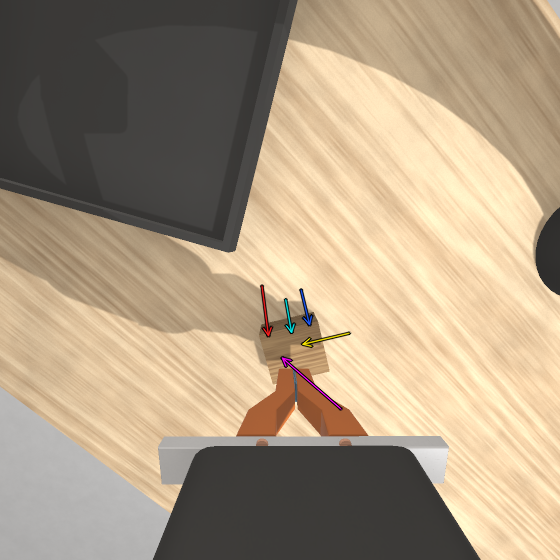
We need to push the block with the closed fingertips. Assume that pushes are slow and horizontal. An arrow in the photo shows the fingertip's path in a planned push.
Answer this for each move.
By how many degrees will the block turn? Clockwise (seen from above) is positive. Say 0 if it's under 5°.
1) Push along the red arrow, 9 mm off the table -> -18
